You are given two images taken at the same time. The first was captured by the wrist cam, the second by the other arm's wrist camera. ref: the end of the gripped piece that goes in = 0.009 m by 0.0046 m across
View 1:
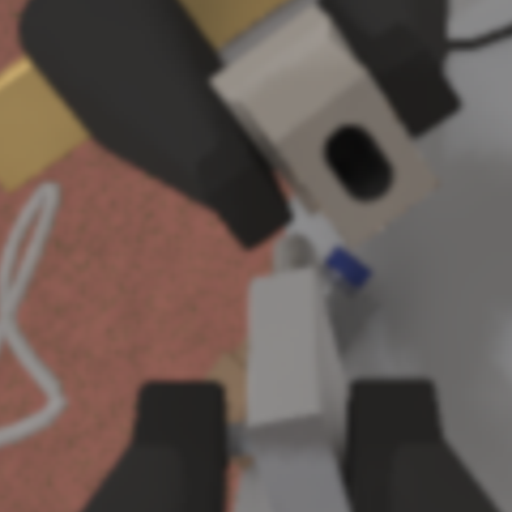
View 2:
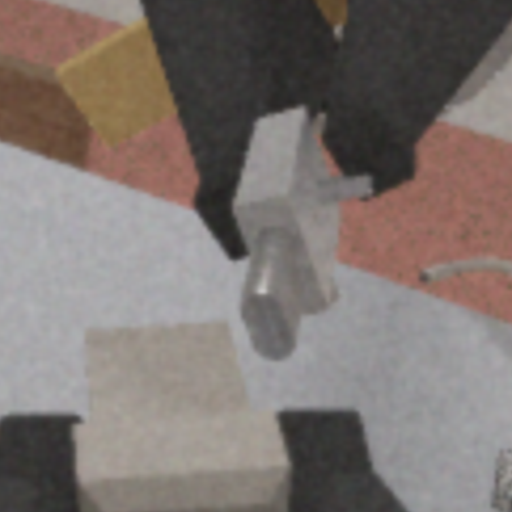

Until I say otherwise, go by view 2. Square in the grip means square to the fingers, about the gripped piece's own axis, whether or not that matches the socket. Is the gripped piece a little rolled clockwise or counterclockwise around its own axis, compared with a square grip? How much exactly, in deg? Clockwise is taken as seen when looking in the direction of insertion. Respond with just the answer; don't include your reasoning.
counterclockwise, 13°
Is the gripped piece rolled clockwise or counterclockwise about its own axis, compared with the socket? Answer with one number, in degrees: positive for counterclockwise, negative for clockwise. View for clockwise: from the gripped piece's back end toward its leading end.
-19
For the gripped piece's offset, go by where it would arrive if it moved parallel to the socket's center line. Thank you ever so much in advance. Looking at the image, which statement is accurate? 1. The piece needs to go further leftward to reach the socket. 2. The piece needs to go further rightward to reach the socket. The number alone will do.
1
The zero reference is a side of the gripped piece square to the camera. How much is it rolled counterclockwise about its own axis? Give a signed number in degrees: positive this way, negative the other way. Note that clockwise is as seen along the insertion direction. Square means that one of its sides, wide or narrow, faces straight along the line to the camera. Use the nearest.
-28
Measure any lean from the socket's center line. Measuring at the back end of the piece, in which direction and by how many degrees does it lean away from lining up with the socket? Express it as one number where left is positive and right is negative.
-15°
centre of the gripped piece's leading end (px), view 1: (298, 267)
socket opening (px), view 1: (358, 163)
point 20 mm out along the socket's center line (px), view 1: (416, 227)
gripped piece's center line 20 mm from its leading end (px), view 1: (301, 374)
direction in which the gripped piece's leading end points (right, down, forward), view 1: [0.00, -0.51, 0.86]
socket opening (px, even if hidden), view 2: (158, 401)
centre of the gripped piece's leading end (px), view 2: (267, 327)
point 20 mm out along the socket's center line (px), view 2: (141, 295)
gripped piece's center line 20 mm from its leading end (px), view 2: (286, 233)
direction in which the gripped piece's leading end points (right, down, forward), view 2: [-0.17, 0.54, -0.83]
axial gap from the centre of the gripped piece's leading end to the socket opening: 11.8 mm
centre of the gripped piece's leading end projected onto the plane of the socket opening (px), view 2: (286, 391)
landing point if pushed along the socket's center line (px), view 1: (272, 227)
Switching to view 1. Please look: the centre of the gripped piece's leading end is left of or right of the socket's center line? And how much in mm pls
left, 10.3 mm
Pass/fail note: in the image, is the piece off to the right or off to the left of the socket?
Off to the left
